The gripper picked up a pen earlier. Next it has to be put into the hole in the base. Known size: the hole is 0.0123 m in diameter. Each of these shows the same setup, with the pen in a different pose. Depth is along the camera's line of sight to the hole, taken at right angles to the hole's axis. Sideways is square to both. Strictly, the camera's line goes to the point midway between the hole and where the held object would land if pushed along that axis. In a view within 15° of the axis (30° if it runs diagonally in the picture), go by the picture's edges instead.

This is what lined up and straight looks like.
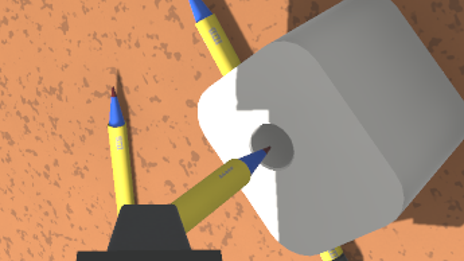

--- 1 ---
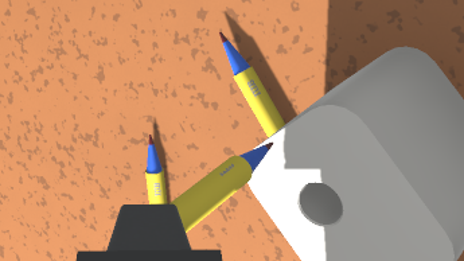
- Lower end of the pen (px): (272, 143)
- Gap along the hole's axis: 0.76 cm

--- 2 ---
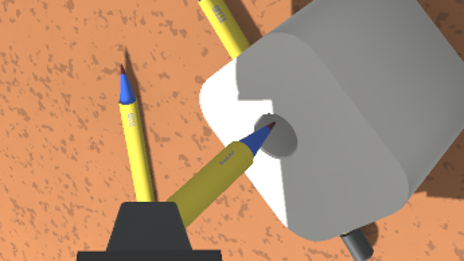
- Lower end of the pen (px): (274, 122)
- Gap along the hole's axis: 0.02 cm

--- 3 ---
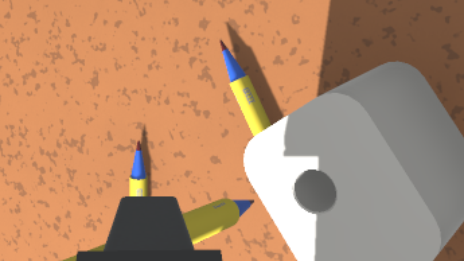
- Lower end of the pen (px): (253, 201)
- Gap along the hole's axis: 1.83 cm

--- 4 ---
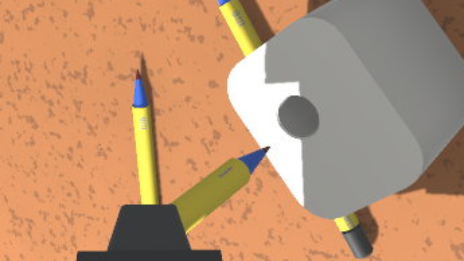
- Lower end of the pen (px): (269, 147)
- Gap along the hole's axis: 1.89 cm

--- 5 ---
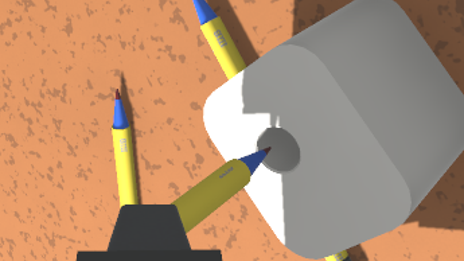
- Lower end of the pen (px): (270, 147)
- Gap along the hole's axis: 0.08 cm

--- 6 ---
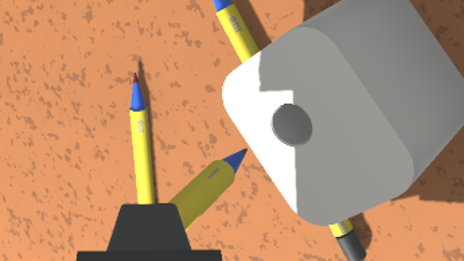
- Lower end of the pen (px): (246, 149)
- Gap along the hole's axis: 1.91 cm

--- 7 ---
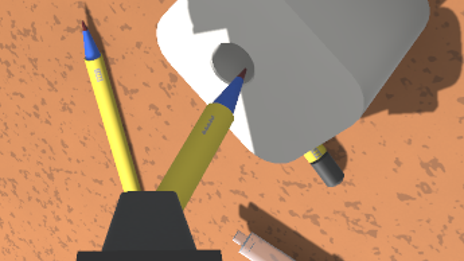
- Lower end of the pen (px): (245, 68)
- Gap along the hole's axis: 0.68 cm
